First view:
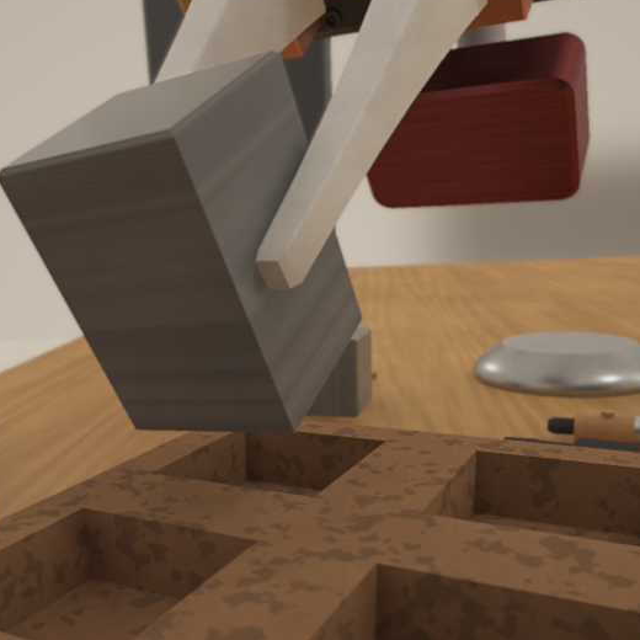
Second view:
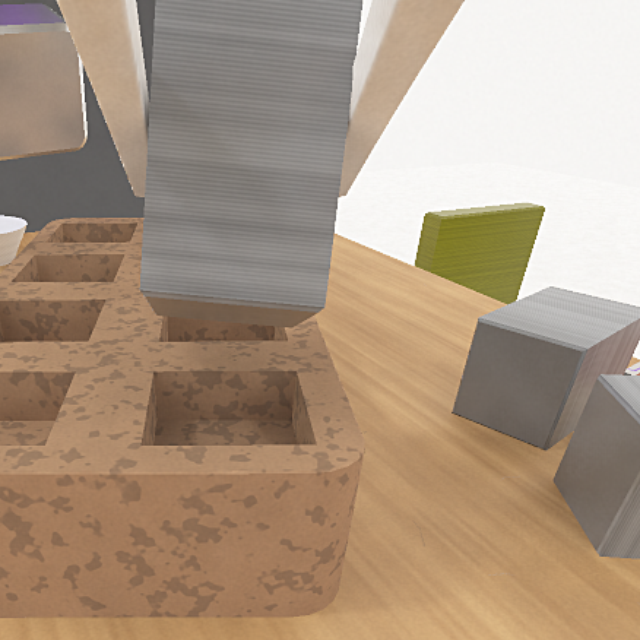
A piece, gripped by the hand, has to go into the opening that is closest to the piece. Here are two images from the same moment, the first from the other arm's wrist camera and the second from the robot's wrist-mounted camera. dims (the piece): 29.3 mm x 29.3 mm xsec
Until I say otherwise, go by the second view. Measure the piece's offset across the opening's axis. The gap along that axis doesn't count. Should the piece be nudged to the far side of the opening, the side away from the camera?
No

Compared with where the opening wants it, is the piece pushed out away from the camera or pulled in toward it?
Pushed out

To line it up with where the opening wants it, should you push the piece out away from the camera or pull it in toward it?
Pull in

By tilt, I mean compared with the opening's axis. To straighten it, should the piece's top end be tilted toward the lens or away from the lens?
Toward the lens, 25 degrees.

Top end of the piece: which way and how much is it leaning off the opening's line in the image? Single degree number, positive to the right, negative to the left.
4°
